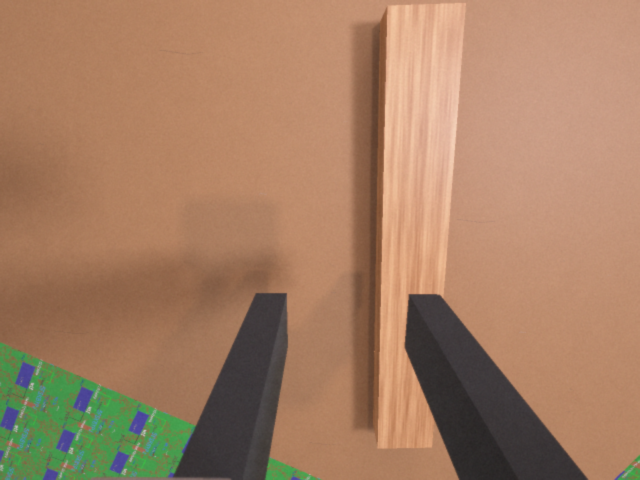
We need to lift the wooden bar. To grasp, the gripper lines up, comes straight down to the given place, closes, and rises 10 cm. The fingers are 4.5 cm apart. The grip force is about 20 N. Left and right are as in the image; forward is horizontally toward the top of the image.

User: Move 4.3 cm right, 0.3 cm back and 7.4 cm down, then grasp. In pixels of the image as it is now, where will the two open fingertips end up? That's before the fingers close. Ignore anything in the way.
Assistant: [372, 261] and [447, 262]

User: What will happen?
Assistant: It's held firmly, and lifts cleanly.

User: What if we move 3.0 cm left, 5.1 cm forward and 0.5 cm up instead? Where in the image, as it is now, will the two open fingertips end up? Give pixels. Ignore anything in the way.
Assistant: [190, 184] and [327, 185]

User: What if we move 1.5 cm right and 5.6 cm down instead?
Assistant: [325, 268] and [407, 268]
